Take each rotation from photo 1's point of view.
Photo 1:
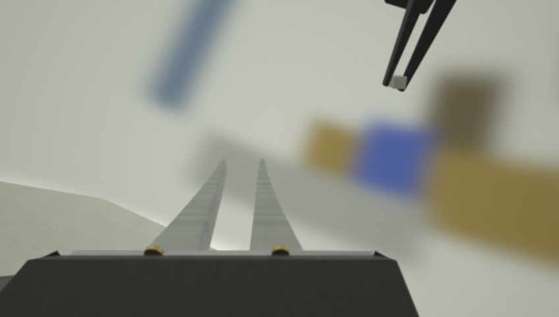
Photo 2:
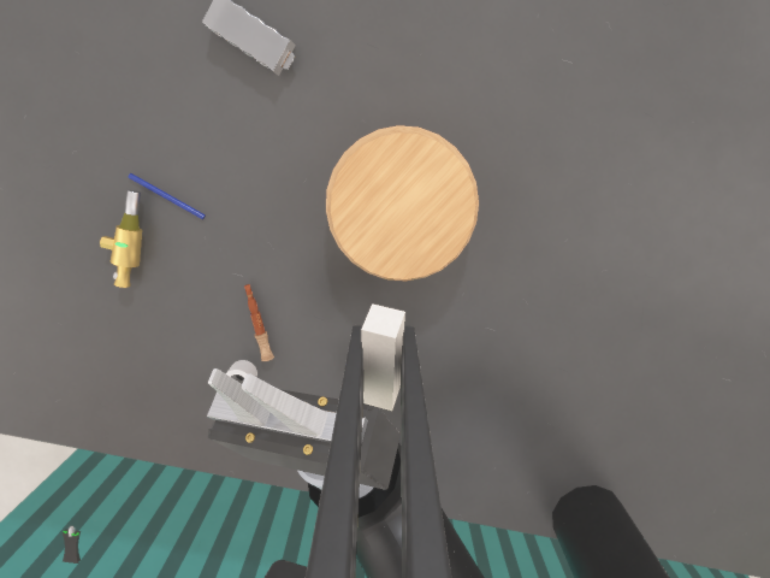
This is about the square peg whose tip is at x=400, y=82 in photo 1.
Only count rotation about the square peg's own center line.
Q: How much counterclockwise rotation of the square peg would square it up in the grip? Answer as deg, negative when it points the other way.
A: -16
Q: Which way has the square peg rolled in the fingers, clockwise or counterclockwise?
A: Counterclockwise
